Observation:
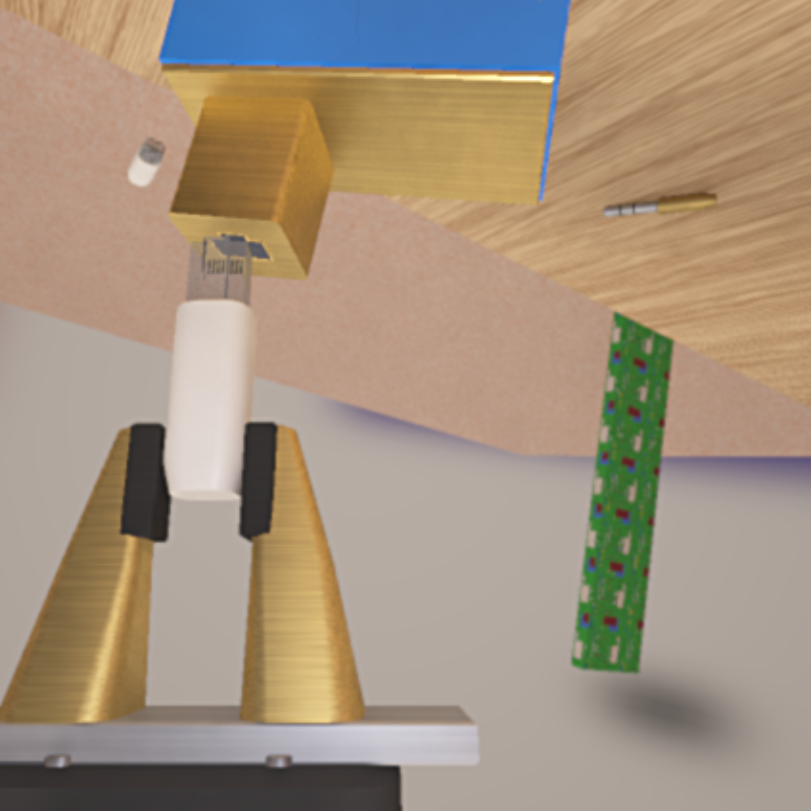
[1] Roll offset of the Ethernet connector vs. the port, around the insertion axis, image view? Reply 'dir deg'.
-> cw 9
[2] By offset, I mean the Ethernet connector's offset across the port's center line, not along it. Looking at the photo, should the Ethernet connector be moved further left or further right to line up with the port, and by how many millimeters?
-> Further right, 3.8 mm
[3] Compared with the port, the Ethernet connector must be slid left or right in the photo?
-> Right
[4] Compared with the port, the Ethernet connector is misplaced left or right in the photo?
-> Left
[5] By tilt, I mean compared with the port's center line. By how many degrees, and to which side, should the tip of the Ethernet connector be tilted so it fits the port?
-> 10° to the right
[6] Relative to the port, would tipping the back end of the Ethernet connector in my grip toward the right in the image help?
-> No
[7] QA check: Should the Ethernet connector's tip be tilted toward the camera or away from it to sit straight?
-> The tip should be tilted 6° toward the camera.
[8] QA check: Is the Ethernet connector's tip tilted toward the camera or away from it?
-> The tip is tilted 6° away from the camera.
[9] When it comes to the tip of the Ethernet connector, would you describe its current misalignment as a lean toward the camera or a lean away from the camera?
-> Away
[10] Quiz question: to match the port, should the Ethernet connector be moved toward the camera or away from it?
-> Away from it
